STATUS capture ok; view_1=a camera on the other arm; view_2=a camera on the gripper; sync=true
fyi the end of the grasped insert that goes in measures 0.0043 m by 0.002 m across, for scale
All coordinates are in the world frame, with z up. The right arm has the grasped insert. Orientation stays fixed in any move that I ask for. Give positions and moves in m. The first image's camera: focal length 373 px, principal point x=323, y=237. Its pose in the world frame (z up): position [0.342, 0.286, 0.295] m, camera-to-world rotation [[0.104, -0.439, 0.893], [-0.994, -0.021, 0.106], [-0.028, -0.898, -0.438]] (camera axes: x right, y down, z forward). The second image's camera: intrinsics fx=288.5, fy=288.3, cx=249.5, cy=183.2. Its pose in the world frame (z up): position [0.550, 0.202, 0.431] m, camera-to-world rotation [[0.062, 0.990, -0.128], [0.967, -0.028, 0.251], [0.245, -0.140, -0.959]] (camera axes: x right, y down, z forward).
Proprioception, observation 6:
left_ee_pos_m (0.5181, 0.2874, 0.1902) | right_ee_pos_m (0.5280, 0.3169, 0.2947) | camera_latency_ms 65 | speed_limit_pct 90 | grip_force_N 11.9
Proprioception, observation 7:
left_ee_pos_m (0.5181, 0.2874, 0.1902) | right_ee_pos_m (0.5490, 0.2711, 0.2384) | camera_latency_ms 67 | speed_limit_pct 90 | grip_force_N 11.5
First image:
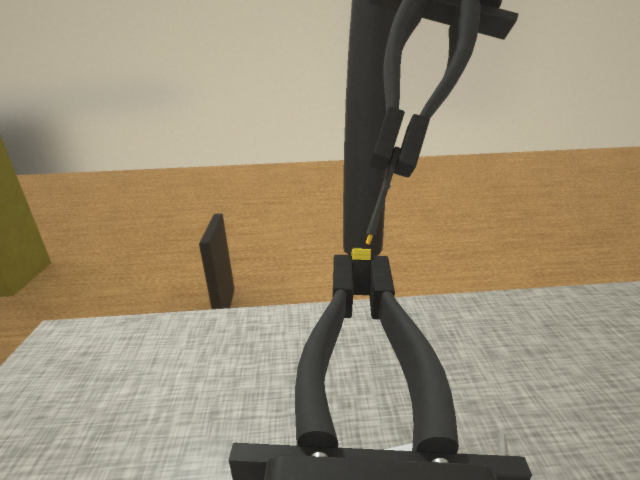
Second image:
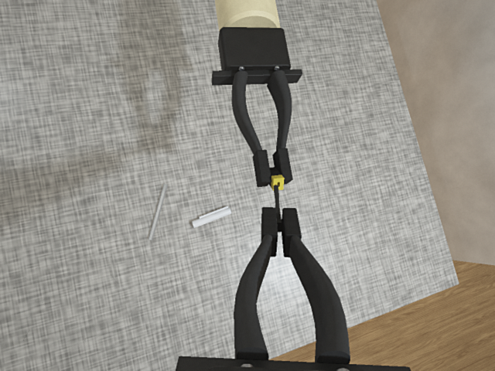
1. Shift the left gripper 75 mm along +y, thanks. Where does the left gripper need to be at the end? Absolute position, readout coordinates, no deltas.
(0.5181, 0.3624, 0.1902)
